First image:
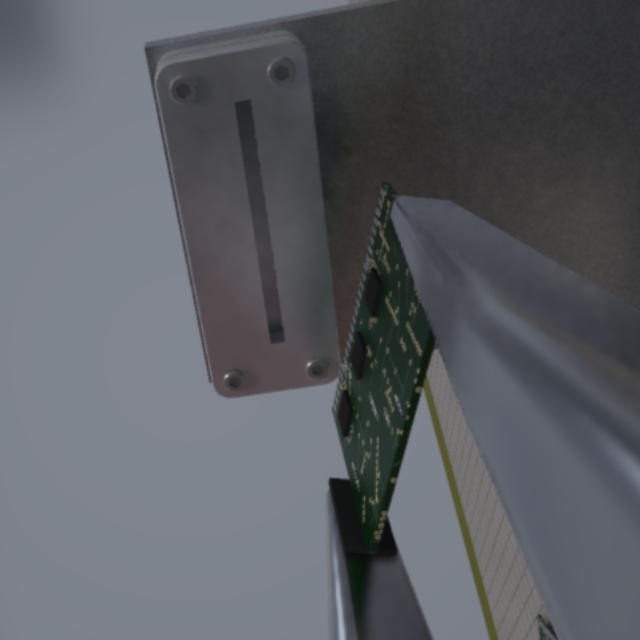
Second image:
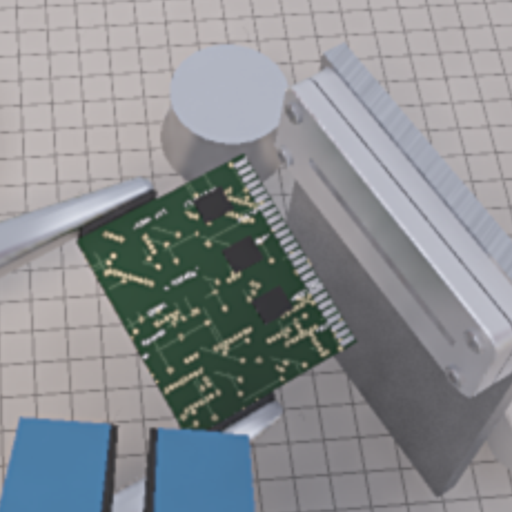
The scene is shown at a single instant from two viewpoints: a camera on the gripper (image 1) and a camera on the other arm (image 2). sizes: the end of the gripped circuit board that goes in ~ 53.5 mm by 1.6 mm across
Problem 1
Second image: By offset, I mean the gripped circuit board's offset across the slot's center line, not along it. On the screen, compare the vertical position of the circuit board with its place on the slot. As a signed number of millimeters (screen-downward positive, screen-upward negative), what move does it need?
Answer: +9.5 mm

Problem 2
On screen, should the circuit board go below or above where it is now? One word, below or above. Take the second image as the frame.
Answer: below

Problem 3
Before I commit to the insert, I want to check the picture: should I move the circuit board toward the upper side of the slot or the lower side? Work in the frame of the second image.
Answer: Move it toward the lower side in the picture.

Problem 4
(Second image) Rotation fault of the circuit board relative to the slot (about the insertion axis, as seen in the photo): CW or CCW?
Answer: CW

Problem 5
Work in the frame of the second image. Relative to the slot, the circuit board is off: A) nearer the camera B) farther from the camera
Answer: B

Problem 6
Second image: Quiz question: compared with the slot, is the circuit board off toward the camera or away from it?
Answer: Away from it
